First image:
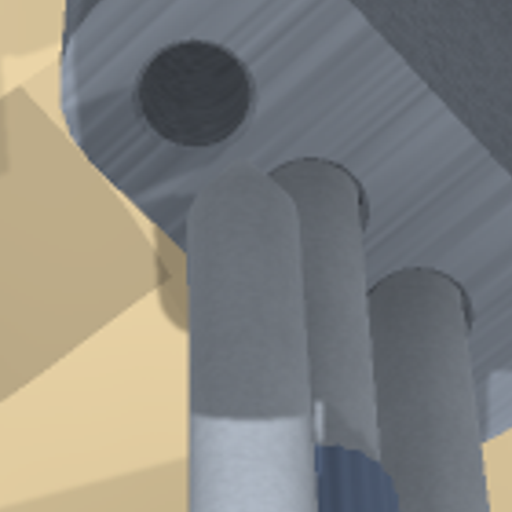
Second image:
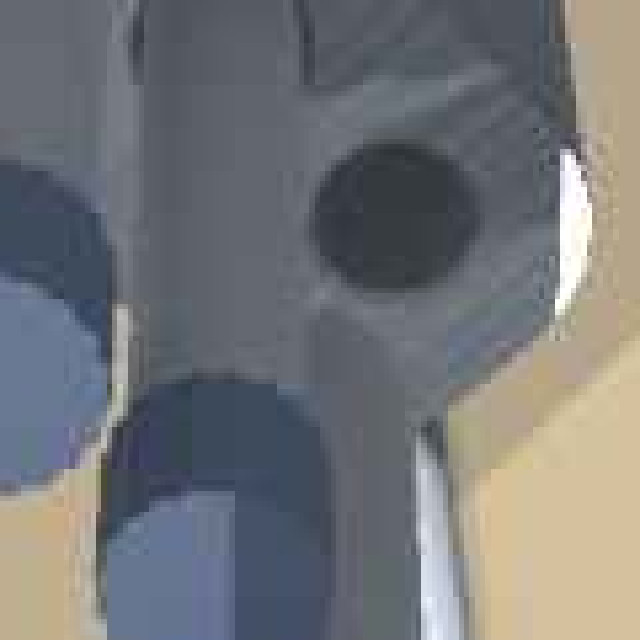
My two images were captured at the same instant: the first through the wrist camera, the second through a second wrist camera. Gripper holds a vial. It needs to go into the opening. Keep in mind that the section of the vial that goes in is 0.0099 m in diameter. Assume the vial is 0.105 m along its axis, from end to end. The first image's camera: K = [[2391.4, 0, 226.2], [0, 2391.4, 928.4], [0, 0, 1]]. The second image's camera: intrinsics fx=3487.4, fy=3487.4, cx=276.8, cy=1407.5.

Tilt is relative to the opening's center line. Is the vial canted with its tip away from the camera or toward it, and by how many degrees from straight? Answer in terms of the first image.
Tip toward the camera, 2°
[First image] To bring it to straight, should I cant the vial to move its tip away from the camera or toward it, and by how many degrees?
Tip away from the camera, 2°
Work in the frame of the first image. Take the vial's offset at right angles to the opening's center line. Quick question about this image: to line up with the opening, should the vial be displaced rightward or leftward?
It should be displaced leftward.
